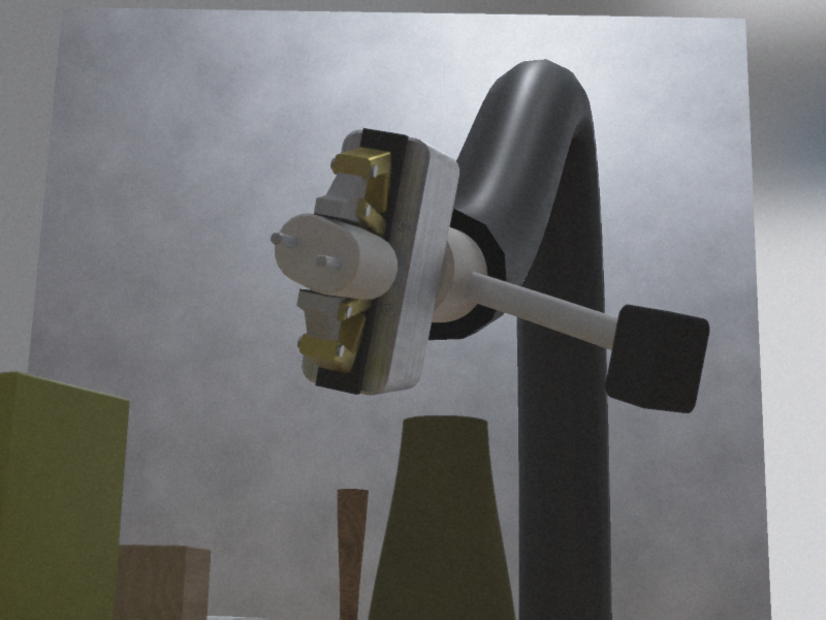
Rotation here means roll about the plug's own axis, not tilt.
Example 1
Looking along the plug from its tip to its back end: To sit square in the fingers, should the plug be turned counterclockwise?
yes
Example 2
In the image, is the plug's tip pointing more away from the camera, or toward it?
toward
